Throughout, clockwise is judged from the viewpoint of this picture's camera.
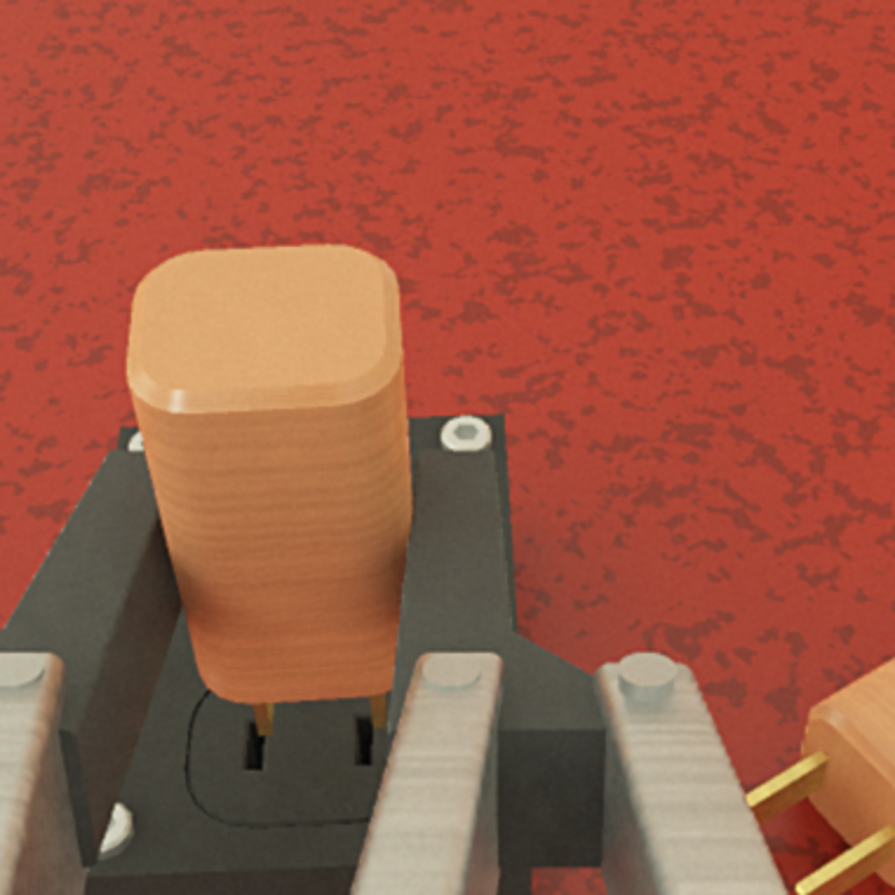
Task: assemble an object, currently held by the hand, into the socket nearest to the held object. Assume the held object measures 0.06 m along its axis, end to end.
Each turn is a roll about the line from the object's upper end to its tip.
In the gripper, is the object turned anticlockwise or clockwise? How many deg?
Anticlockwise, 4.6 degrees
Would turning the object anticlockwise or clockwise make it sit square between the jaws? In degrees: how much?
Clockwise, 4.6 degrees
